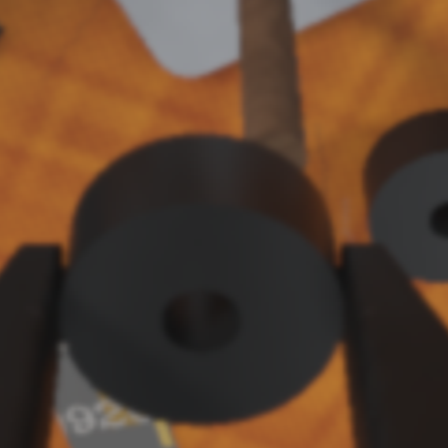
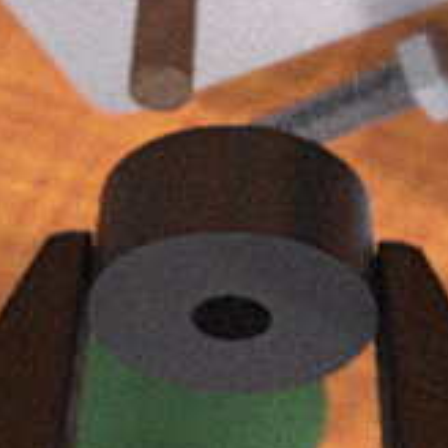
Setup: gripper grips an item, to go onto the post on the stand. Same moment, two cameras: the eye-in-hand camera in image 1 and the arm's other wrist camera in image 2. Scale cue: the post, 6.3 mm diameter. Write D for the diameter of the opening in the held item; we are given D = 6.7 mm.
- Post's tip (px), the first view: [275, 159]
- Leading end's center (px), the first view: [201, 243]
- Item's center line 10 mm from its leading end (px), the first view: [201, 314]
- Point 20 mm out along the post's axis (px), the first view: [285, 292]
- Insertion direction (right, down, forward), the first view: [0.00, -0.59, 0.81]
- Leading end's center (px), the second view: [234, 209]
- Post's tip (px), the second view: [160, 89]
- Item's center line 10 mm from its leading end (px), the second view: [231, 308]
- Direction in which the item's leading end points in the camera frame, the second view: [0.06, -0.70, 0.71]
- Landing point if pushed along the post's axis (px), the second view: [236, 95]
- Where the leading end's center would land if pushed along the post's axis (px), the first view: [201, 155]
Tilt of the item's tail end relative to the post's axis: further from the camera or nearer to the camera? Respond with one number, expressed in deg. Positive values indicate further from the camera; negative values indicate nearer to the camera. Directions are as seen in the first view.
-2
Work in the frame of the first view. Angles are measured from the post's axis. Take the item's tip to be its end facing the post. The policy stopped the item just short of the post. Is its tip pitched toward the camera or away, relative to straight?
Its tip is pitched away from the camera.
